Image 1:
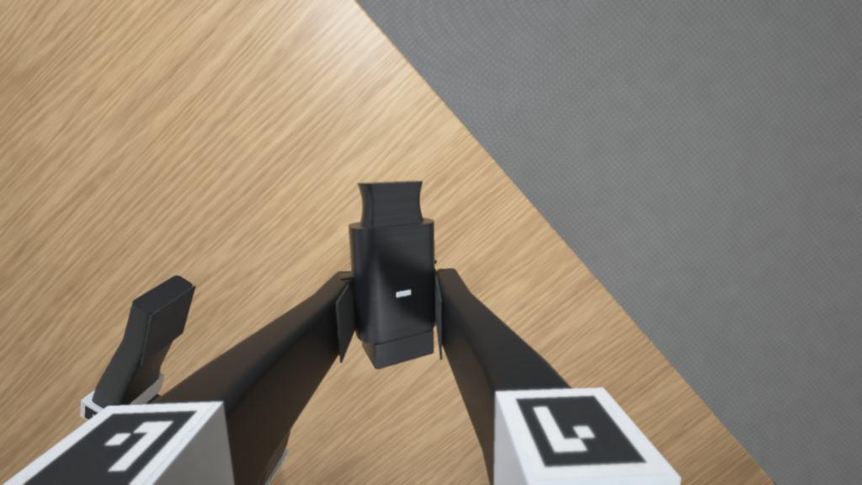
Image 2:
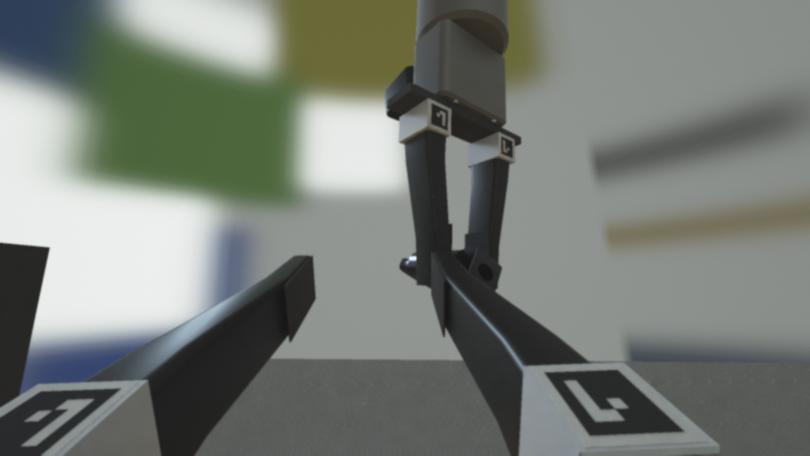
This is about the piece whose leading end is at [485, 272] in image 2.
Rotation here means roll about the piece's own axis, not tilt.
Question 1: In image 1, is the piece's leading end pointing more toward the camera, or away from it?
Away

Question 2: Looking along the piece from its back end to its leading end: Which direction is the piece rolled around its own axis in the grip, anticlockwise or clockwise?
Anticlockwise

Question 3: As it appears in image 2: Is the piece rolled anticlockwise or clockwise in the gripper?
Clockwise

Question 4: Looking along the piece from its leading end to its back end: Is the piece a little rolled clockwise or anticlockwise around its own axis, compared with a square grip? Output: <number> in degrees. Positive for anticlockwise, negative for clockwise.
-24.5

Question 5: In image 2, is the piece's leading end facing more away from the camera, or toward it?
Toward

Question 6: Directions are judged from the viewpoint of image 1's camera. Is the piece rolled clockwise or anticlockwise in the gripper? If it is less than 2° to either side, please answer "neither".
Anticlockwise
